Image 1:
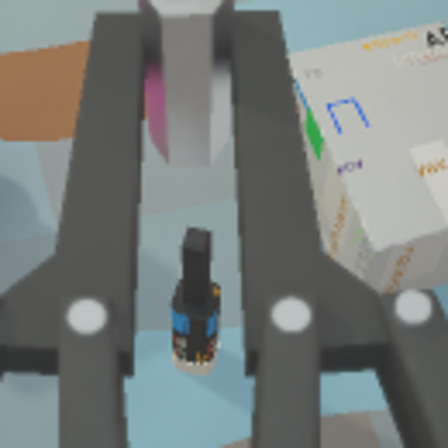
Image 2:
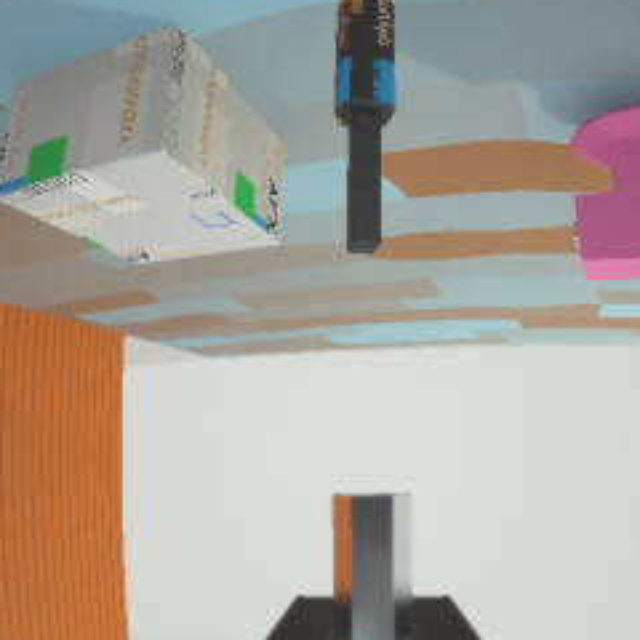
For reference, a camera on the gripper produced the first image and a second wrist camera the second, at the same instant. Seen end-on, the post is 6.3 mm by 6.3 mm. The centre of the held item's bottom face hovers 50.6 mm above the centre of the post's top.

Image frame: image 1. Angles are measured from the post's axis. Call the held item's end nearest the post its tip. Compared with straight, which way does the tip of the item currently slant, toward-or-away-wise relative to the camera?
Away from the camera

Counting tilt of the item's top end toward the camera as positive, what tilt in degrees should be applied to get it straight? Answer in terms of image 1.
-3.0°

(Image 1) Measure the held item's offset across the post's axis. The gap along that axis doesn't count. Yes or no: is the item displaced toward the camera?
Yes

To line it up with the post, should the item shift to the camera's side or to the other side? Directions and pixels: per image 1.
the other side

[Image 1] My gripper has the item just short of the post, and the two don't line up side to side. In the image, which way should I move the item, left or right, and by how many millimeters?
Right, 1.7 mm

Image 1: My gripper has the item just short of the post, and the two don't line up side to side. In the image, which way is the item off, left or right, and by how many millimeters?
Left, 1.7 mm

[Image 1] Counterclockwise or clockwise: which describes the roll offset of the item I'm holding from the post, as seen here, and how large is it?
Counterclockwise, 15.4°.

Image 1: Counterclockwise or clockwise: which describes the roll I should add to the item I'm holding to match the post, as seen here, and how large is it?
Clockwise, 15.4°.

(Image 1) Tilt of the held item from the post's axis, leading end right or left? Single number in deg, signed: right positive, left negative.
0.5
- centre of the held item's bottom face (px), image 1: [189, 138]
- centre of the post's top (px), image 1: [196, 237]
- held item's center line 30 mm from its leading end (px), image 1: [187, 34]
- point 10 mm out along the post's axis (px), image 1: [197, 215]
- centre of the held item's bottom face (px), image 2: [372, 493]
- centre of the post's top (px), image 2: [363, 250]
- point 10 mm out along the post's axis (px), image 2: [363, 295]
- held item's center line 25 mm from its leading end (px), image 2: [373, 621]
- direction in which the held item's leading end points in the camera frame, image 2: [-0.01, -1.00, 0.05]
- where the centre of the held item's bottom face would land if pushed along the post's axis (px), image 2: [372, 238]
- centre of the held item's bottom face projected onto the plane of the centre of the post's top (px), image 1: [189, 265]

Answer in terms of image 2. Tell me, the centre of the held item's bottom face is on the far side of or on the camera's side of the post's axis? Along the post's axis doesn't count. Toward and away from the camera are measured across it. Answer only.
camera's side

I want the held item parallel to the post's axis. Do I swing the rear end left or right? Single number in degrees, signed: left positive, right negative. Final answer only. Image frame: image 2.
0.5
